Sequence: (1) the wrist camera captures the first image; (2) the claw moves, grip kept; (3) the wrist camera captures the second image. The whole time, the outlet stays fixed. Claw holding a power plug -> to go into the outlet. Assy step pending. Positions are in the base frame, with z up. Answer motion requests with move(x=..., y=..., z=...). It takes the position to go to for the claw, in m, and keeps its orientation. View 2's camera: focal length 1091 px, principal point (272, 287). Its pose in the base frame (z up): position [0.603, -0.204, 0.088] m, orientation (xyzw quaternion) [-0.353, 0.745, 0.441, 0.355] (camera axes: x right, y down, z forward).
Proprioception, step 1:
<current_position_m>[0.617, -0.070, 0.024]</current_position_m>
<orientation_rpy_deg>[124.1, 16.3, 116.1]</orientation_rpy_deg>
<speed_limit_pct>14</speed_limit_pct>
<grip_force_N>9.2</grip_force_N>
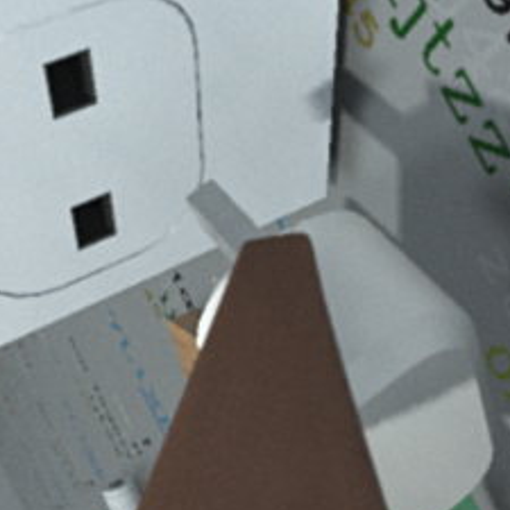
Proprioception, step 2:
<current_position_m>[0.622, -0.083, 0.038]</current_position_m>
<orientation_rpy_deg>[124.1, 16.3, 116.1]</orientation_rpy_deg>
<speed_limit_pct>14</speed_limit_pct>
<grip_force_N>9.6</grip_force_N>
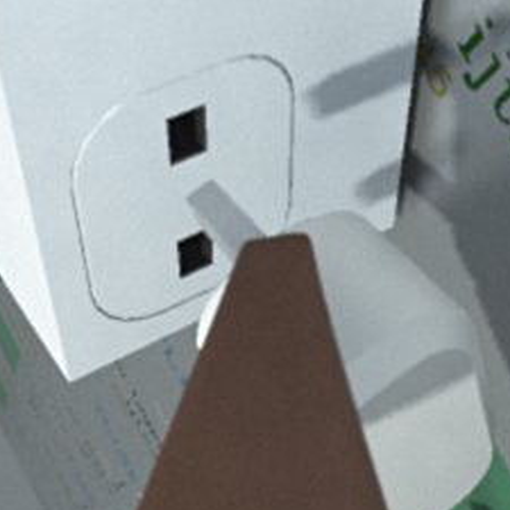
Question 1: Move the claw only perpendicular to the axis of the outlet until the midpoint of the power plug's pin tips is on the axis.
move(x=0.623, y=-0.085, z=0.038)

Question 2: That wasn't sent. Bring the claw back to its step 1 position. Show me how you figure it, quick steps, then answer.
Now at [0.622, -0.083, 0.038]
Move by [-0.005, 0.013, -0.014]
x: 0.622 - 0.005 = 0.617
y: -0.083 + 0.013 = -0.070
z: 0.038 - 0.014 = 0.024
=> move(x=0.617, y=-0.070, z=0.024)
